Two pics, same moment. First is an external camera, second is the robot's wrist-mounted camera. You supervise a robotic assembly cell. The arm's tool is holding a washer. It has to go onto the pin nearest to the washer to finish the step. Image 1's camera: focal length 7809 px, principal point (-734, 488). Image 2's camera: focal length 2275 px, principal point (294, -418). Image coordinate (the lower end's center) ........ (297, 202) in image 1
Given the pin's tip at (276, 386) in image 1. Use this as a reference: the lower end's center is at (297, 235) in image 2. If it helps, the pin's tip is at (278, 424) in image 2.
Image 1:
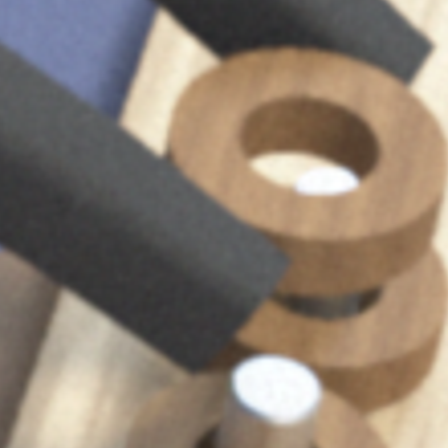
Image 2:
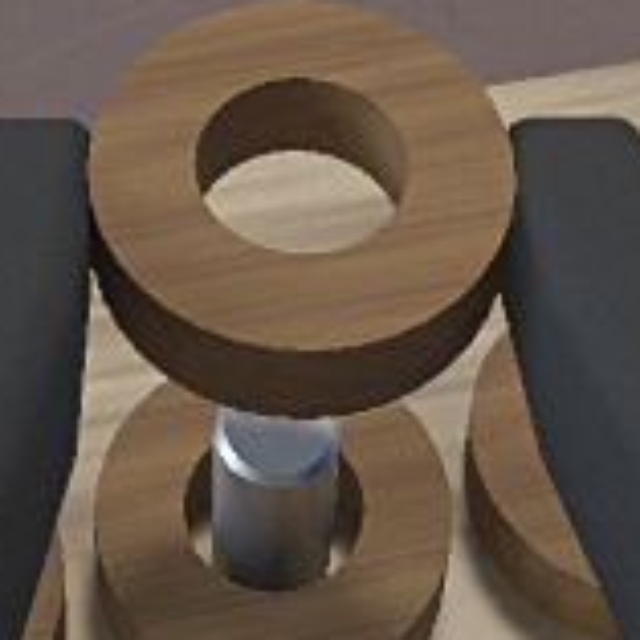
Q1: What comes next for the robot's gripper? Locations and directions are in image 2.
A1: It's lined up and straight, so slide it straight on.
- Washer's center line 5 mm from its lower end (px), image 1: (307, 155)
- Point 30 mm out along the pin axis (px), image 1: (333, 109)
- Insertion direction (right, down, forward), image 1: [-0.06, 0.71, 0.70]
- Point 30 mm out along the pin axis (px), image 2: (295, 96)
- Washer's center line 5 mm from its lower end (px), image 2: (301, 177)
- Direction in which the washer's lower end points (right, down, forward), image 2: [-0.03, 0.79, 0.61]
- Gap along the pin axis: 19.9 mm
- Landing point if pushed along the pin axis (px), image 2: (285, 442)
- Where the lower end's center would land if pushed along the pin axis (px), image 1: (260, 383)
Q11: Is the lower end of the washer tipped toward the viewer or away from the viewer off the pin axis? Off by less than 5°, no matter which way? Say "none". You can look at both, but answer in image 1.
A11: none
